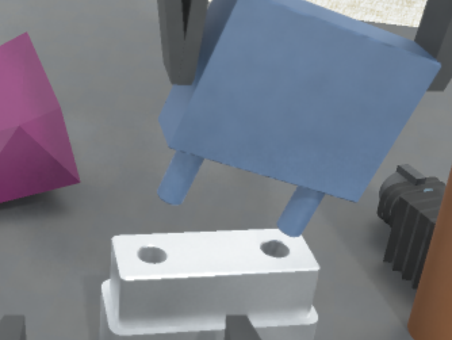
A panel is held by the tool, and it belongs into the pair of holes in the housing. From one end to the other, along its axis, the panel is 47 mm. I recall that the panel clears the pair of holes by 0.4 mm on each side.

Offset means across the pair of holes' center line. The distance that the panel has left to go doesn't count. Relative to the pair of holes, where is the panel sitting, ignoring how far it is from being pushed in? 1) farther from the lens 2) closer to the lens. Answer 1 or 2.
2
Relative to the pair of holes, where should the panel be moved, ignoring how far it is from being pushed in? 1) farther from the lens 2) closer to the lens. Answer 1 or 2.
1
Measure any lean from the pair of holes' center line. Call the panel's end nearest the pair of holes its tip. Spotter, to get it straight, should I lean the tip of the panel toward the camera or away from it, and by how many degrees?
Away from the camera, 6°
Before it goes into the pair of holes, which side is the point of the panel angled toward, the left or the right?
It's angled toward the left.
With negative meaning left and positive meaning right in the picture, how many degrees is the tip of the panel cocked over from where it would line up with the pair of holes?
-18°
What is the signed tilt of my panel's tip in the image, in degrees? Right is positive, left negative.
-18°
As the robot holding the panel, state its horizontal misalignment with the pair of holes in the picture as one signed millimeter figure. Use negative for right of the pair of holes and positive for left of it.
-2 mm
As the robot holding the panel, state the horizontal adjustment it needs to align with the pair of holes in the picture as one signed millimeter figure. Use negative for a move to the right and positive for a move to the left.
+2 mm
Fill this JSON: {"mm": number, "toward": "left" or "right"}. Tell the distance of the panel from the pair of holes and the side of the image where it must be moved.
{"mm": 2, "toward": "left"}
